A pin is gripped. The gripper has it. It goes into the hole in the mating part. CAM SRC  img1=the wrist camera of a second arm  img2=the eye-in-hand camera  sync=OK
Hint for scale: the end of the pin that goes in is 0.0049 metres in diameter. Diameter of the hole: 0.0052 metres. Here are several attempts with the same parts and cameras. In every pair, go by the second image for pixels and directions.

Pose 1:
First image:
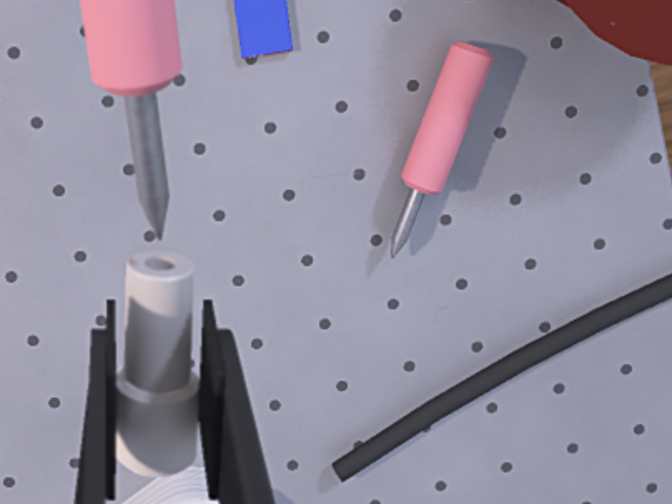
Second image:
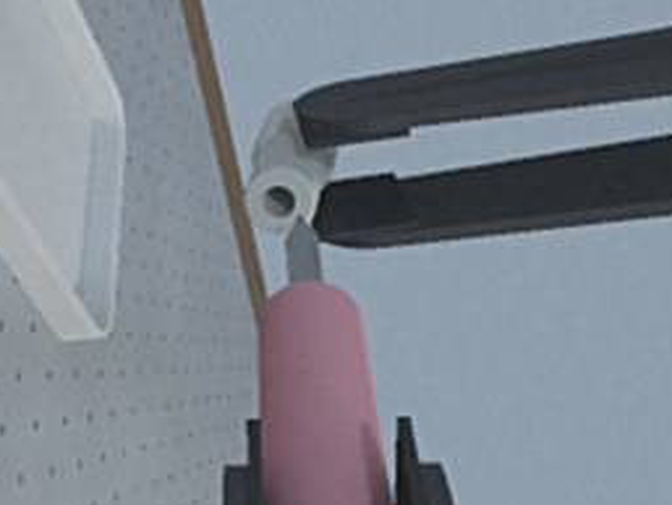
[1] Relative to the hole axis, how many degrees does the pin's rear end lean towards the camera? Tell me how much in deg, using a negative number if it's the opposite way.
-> -5.4
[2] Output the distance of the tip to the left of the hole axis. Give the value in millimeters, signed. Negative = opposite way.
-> -3.6
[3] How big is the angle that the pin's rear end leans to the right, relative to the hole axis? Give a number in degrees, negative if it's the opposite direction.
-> +10.3

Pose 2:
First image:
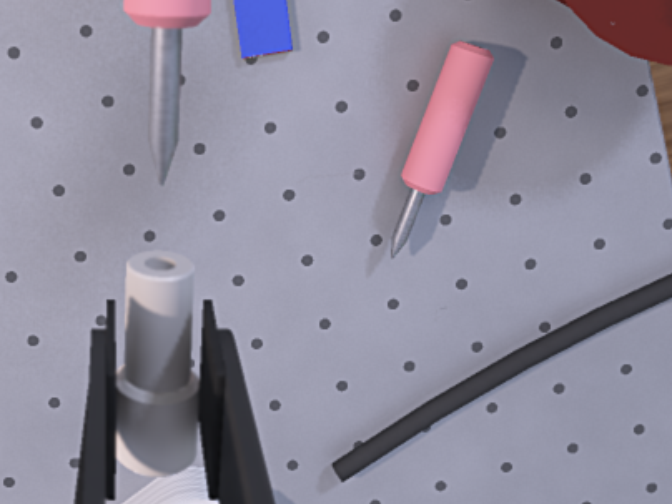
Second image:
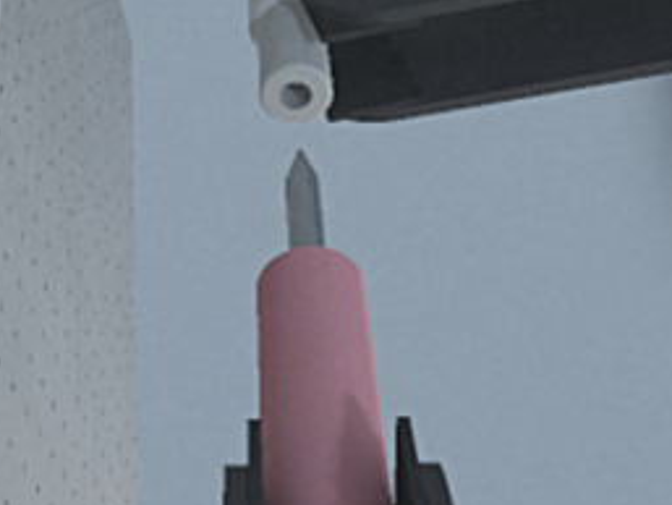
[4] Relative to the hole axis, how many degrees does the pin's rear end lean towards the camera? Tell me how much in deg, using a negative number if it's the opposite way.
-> +0.2
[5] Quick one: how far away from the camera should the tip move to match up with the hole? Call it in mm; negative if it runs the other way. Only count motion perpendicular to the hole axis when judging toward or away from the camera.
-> -0.1
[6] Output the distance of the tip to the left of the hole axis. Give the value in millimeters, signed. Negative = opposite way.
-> 0.0
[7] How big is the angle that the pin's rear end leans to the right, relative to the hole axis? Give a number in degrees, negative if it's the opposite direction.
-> +0.1
